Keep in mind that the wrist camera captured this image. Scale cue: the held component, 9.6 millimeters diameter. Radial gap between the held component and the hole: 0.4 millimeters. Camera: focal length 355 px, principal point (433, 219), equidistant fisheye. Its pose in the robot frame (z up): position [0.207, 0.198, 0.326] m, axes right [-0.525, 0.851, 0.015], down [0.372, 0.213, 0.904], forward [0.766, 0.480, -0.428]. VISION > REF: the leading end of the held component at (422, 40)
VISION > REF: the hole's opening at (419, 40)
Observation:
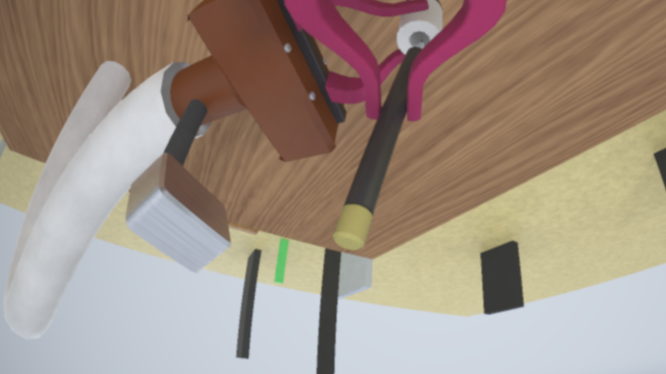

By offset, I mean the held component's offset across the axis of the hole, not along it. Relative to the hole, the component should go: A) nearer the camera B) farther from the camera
B
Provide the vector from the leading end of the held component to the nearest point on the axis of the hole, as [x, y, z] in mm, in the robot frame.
[2.7, -0.4, 0.2]
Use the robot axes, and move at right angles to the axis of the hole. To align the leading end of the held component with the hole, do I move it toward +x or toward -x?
+x
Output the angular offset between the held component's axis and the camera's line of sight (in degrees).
31
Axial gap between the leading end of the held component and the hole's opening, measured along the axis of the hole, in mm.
4.0 mm
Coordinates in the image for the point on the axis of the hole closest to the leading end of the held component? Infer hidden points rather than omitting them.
(418, 44)
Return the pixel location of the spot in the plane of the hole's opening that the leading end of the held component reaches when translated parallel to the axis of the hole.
(422, 36)
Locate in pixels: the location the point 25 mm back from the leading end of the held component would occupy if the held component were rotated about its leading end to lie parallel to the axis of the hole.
(420, 67)
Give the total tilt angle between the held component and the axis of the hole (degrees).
9
